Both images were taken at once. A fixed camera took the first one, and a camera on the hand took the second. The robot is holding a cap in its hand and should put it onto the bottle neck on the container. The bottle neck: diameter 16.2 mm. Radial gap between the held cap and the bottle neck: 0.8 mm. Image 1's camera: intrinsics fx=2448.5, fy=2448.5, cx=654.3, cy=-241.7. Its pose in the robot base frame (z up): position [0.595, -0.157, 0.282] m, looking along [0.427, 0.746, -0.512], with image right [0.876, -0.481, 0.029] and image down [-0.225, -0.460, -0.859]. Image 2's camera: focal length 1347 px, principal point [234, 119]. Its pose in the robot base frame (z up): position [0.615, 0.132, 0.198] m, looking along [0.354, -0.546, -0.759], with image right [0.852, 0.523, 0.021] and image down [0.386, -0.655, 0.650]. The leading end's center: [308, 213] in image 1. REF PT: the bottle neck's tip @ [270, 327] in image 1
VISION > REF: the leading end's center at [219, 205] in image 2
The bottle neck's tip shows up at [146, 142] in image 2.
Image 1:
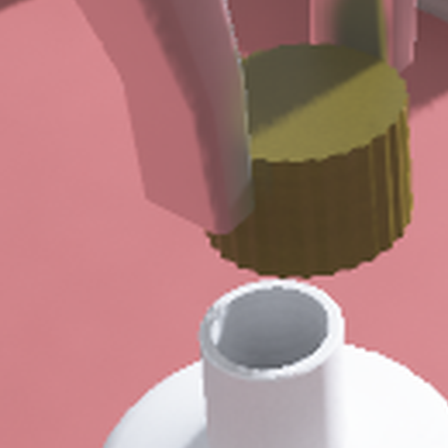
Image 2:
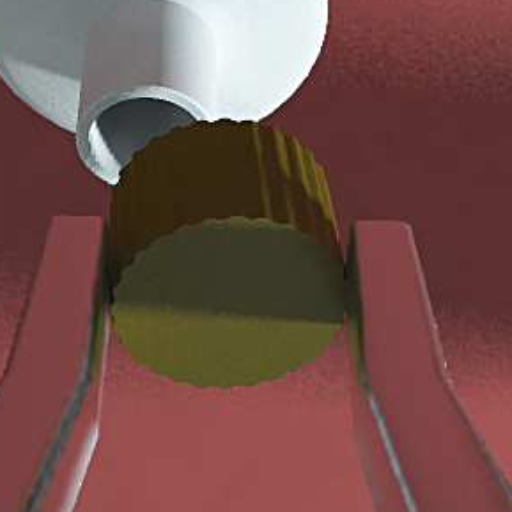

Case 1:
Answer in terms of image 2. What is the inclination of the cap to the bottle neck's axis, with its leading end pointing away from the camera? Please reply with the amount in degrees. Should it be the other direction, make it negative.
+4
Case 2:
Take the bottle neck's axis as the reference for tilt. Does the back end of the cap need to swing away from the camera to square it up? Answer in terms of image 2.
Yes
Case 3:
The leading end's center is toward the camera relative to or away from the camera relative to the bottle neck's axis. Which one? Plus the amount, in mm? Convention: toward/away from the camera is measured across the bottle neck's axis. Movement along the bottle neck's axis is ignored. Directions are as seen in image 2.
Toward, 0.4 mm
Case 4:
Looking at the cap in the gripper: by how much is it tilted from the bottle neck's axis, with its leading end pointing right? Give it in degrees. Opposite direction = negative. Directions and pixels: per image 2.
-3
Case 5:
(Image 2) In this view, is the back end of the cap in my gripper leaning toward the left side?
No
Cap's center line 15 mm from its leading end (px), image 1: [300, 103]
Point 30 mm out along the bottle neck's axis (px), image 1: [256, 120]
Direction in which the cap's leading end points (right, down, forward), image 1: [0.00, 0.90, 0.44]
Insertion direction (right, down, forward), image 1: [-0.03, 0.86, 0.51]
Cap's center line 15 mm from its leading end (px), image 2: [230, 304]
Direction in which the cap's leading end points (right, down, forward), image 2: [-0.08, -0.60, 0.80]
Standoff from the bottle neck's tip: 10.7 mm
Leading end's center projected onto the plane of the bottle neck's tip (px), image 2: [218, 140]
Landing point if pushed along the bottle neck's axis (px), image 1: [312, 284]
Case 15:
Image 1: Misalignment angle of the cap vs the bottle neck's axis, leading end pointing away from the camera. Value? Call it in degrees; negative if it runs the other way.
-5
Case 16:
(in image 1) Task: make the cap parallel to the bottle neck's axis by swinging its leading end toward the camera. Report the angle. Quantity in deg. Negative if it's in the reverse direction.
-5
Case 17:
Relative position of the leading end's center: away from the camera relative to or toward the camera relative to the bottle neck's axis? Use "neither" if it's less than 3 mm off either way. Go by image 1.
Away
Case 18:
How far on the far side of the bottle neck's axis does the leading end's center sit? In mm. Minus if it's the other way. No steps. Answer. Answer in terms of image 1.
+6.4
